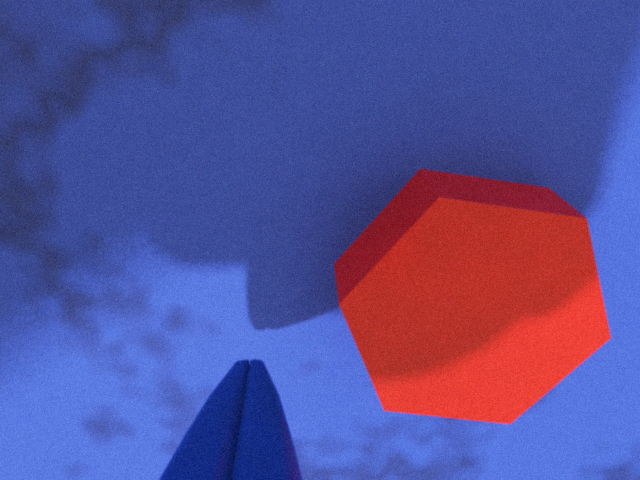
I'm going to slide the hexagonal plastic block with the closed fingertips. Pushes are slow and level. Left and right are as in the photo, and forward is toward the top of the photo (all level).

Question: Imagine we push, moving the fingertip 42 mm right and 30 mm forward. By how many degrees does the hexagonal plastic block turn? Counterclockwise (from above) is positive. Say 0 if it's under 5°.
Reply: -34

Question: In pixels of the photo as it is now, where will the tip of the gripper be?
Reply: (438, 249)

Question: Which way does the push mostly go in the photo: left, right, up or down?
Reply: right

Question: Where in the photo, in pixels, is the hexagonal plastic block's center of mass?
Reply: (466, 299)

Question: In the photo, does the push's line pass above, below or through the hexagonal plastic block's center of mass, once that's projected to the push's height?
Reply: Above it
